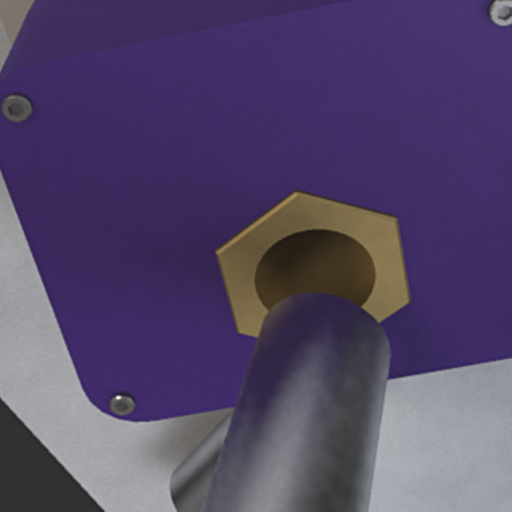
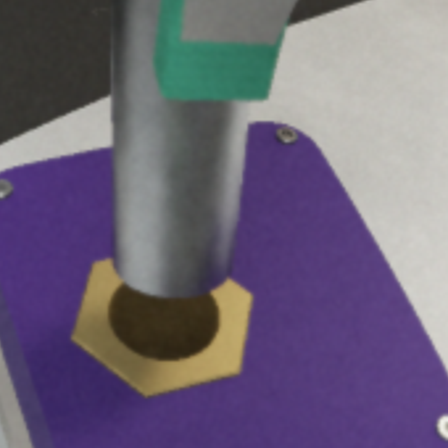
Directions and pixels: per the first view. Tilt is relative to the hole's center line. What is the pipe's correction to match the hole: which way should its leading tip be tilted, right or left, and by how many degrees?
Left, 15.6 degrees
